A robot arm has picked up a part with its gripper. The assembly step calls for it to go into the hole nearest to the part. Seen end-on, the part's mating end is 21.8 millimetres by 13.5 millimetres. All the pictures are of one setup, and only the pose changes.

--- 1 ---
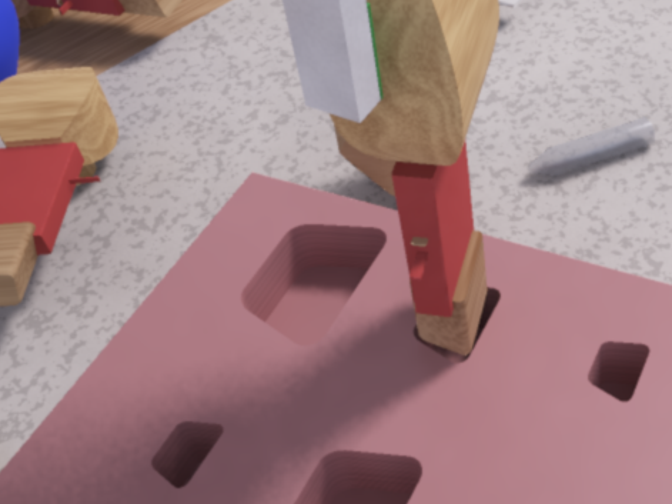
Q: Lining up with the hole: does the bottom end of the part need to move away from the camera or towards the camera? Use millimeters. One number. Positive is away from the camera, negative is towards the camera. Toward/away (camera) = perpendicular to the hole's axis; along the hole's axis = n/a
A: 0.0
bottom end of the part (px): [452, 318]
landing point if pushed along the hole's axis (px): [452, 318]

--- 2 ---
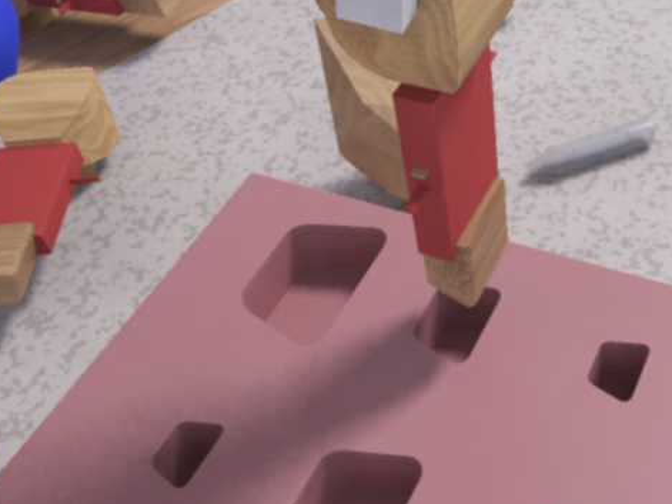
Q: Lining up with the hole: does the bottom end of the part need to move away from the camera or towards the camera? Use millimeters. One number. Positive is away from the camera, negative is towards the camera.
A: -1.0
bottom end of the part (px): [465, 267]
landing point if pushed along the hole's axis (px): [470, 312]

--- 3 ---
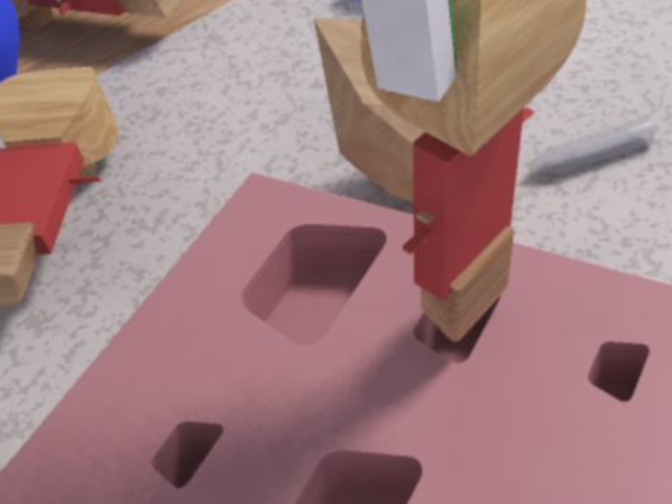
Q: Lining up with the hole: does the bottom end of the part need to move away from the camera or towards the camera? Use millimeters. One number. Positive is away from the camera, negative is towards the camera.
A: 0.7
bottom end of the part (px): [460, 300]
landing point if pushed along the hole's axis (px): [463, 319]

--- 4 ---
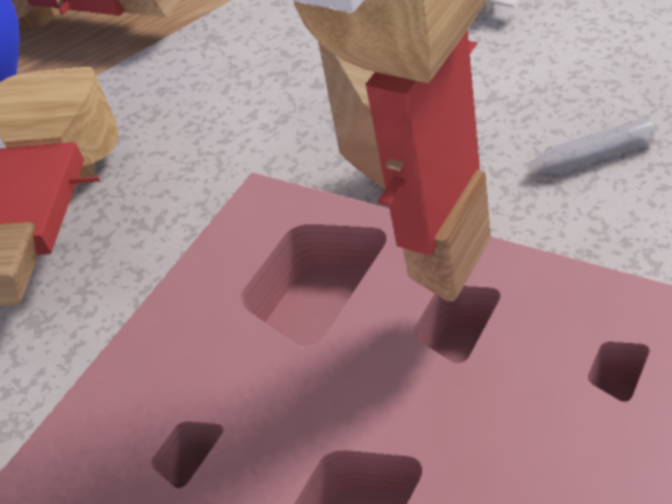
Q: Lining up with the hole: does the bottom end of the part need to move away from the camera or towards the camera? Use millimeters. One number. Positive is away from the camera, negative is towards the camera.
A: 0.0
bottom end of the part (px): [447, 261]
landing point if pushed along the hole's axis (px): [454, 318]
